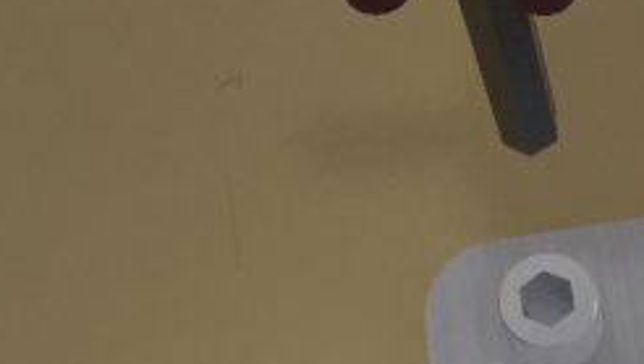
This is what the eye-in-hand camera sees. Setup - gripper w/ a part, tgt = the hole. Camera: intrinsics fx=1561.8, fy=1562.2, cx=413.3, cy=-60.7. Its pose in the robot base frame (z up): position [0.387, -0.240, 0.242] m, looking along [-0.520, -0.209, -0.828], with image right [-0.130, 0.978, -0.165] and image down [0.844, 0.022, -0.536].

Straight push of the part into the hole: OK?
Not yet. Turn the part 6.4° counterclockwise, as seen from its top. Shift the part 3 mm left and 7 mm toward the camera. Then push it straight in.

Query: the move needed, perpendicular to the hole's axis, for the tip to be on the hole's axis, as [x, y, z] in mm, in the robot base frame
[7.5, -1.0, 0.0]

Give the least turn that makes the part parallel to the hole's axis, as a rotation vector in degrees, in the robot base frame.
[0, -2, 0]

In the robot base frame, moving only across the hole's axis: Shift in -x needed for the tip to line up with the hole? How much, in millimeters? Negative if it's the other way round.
-8

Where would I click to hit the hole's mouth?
(547, 298)

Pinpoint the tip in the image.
(530, 129)

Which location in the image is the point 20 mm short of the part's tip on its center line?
(510, 56)

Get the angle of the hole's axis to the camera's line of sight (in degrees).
20.4

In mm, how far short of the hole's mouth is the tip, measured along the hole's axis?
39 mm

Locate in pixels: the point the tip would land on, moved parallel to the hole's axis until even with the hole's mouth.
(558, 248)

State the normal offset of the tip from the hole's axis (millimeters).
8
